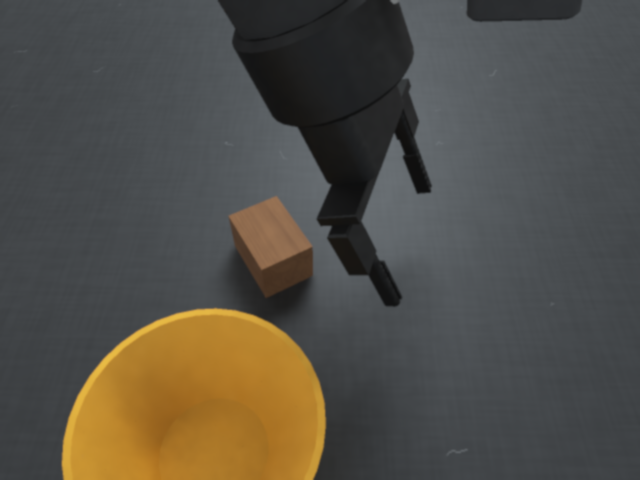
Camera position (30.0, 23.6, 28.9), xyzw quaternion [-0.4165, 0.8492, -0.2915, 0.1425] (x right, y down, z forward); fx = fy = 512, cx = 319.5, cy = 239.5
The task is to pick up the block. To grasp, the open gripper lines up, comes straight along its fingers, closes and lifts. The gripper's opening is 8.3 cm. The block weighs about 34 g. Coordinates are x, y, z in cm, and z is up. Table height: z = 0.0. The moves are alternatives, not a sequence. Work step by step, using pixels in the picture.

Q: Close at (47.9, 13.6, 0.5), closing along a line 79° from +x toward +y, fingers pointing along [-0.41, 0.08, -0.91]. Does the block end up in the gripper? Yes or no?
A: Open fingertips: (217, 284) and (329, 239)
Their height above the table: 0.5 cm
Way in: clear.
The fingers overlap it by 3.3 cm from their tips.
Width at the pads: 3.6 cm
Once gripped, the pads press on it head-on.
Weight: about 34 g
Center of mass: (271, 246)
The pads can hold that.
Answer: Yes

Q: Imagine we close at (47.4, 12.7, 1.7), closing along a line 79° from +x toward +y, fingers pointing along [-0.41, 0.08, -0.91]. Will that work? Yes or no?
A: Open fingertips: (229, 270) and (344, 226)
Their height above the table: 1.7 cm
Way in: clear.
The fingers overlap it by 1.9 cm from their tips.
Width at the pads: 3.5 cm
Once gripped, the pads press on it head-on.
Weight: about 34 g
Center of mass: (271, 246)
The pads can hold that.
Answer: Yes

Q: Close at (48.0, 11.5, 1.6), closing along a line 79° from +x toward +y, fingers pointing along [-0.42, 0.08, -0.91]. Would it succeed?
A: Open fingertips: (241, 258) and (351, 214)
Their height above the table: 1.6 cm
Way in: clear.
The fingers overlap it by 2.1 cm from their tips.
Width at the pads: 3.6 cm
Once gripped, the pads press on it head-on.
Weight: about 34 g
Center of mass: (271, 246)
The pads can hold that.
Answer: Yes.
